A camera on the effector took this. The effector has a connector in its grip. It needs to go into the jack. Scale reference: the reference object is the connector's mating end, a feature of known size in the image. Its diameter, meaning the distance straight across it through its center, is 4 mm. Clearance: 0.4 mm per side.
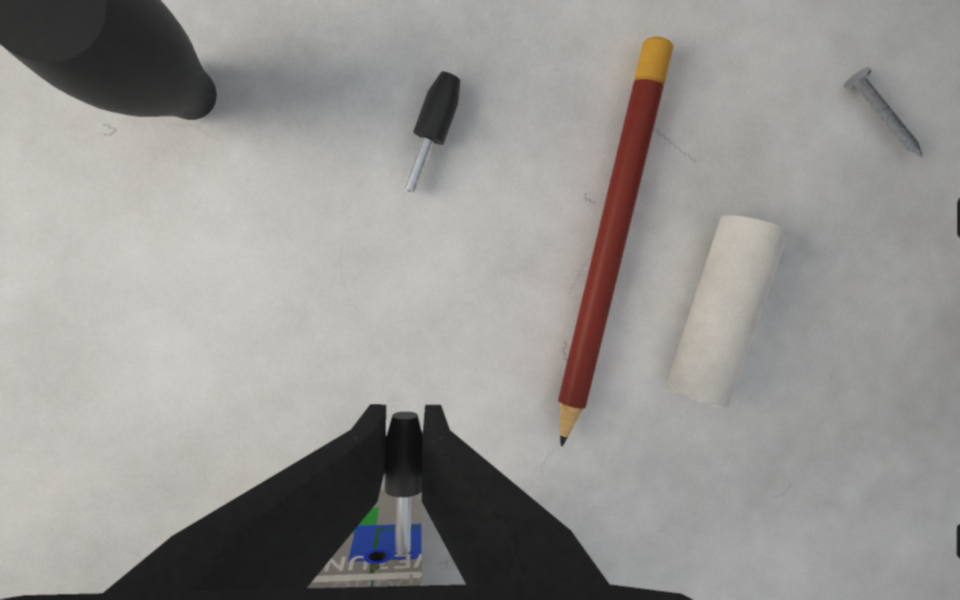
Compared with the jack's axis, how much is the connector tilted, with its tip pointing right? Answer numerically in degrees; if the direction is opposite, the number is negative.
0
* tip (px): [402, 552]
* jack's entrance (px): [377, 556]
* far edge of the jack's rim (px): [377, 551]
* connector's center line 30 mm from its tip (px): [404, 445]
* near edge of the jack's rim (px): [377, 561]
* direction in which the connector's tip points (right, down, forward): [-0.03, 0.99, 0.11]
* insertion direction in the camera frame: [-0.03, 0.99, 0.11]
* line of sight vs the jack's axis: 59°
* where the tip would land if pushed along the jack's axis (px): [402, 556]
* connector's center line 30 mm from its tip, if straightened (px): [404, 445]
